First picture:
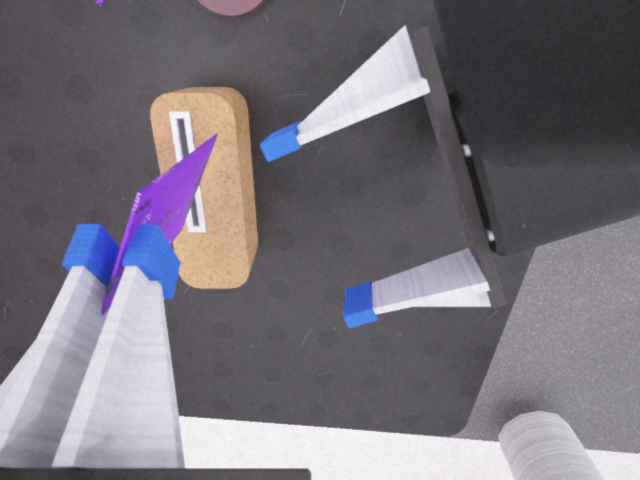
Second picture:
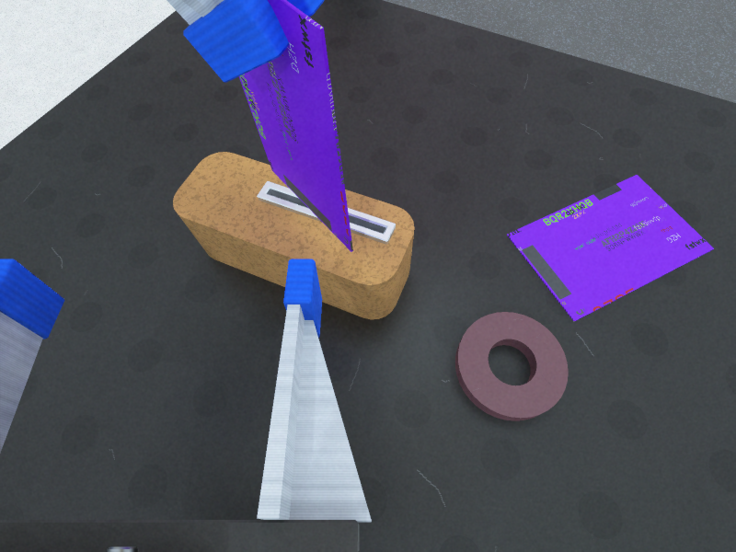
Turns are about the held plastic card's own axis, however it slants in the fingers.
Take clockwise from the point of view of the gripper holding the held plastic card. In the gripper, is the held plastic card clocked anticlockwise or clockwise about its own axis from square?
Clockwise
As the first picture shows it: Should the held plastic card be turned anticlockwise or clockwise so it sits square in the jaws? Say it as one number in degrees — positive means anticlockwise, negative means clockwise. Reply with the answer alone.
26.4
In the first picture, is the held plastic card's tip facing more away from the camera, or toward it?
Away
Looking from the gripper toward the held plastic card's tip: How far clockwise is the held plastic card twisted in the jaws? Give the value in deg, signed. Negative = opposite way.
26.4
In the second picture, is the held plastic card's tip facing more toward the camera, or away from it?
Away
